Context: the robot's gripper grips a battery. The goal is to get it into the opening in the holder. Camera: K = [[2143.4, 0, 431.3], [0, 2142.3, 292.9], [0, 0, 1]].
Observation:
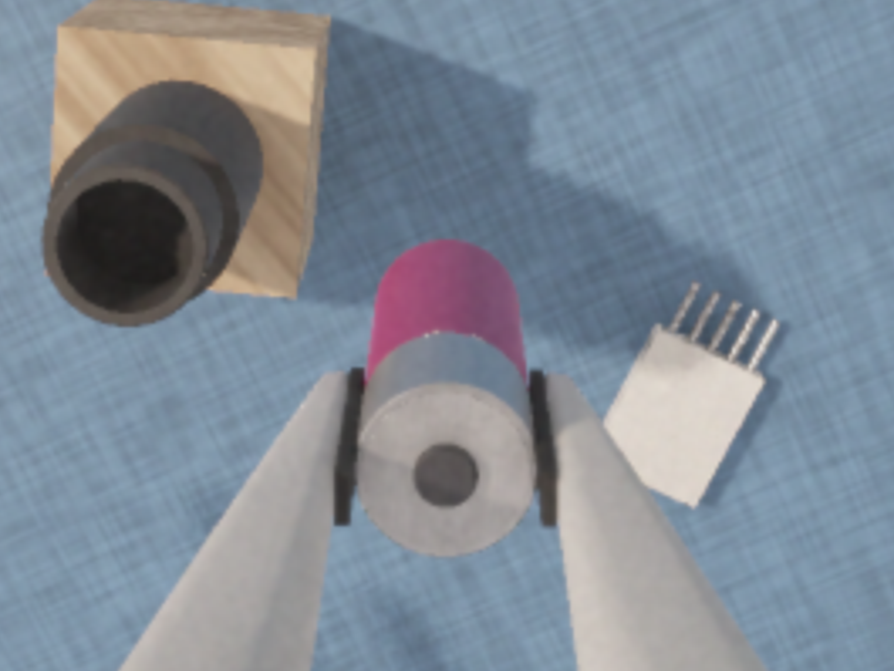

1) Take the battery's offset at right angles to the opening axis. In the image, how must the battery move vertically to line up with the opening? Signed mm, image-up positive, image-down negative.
-1.0 mm
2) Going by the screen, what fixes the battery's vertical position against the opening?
Bring it lower
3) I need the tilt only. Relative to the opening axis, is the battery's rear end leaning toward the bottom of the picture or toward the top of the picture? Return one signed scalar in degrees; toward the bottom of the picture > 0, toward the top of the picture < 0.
0.0
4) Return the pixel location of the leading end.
[447, 308]
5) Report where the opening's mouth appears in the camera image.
[124, 246]
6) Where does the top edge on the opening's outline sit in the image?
[122, 179]
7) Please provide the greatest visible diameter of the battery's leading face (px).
143
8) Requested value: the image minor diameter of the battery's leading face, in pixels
137
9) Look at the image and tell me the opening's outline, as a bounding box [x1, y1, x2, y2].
[56, 179, 193, 313]
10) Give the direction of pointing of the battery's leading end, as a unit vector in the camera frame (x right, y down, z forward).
[0.01, -0.25, 0.97]
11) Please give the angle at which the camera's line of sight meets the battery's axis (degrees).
14.7
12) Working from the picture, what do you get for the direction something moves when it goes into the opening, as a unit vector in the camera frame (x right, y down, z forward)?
[0.01, -0.25, 0.97]
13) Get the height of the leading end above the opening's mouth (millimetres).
31.1
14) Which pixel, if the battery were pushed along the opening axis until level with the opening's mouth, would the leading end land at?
[447, 239]
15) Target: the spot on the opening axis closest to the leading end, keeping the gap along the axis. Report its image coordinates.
[79, 317]
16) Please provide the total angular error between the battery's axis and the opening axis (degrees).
0.0
